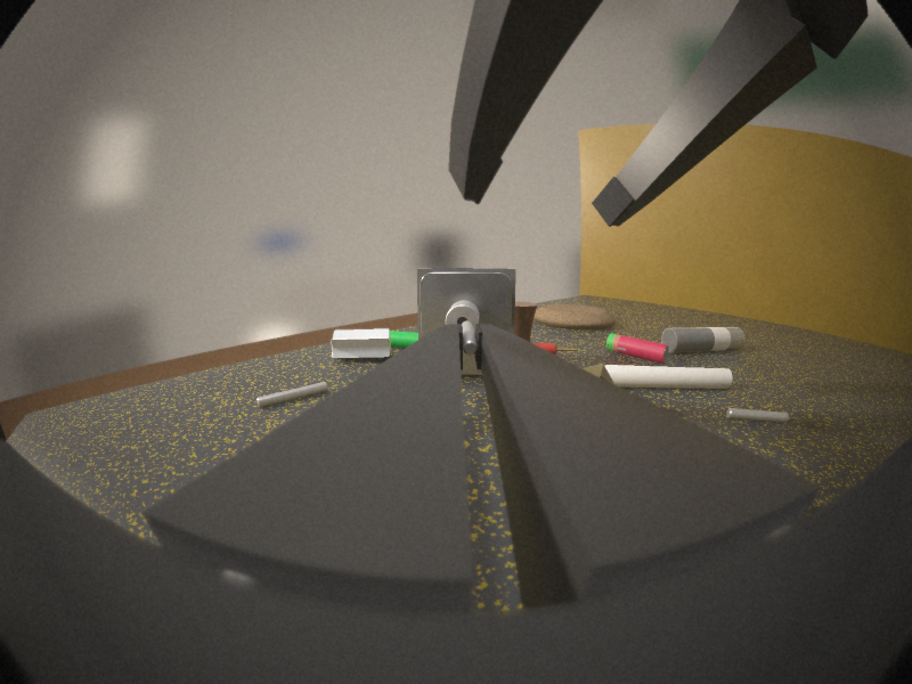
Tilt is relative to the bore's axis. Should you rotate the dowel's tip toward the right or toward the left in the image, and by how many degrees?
Toward the right, 4°
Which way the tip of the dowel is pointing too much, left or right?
It points too much to the left.
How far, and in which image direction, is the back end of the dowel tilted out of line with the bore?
4° to the right
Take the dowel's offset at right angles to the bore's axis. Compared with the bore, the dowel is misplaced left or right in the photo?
Right
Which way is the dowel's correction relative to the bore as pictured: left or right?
Left
